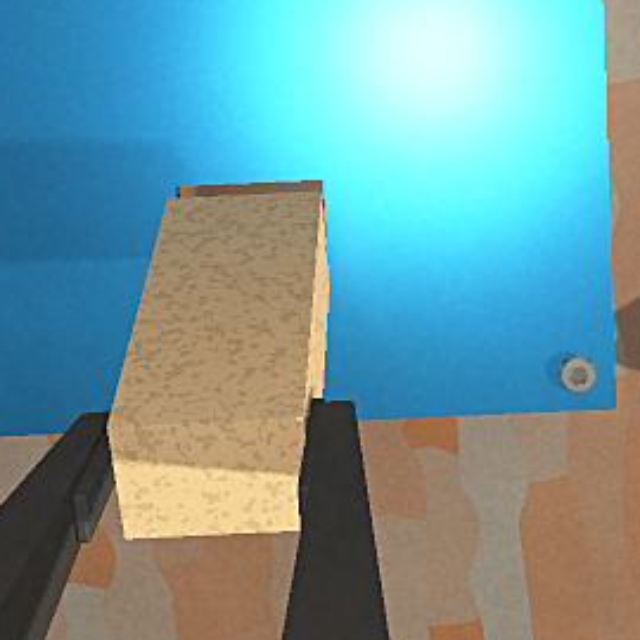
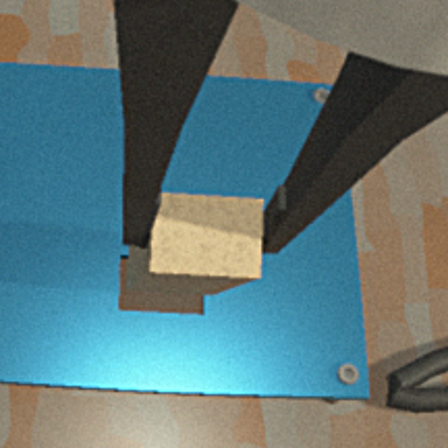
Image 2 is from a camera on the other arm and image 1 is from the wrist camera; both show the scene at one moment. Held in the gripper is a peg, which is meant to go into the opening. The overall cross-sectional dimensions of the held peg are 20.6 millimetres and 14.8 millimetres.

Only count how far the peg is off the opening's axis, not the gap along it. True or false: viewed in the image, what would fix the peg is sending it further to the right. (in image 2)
False
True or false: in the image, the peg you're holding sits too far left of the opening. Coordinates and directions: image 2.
False
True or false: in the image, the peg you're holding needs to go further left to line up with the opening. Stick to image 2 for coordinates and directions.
True
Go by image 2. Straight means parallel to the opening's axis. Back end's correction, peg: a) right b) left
b
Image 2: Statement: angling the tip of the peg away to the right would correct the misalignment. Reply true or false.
true
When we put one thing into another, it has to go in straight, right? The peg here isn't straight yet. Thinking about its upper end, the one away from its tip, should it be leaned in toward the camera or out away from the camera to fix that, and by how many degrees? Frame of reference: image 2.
Out away from the camera, 21 degrees.
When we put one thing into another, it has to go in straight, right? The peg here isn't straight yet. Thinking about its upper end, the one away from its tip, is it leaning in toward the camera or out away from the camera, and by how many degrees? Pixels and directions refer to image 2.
In toward the camera, 21 degrees.
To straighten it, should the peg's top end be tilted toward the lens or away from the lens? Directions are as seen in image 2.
Away from the lens, 21 degrees.
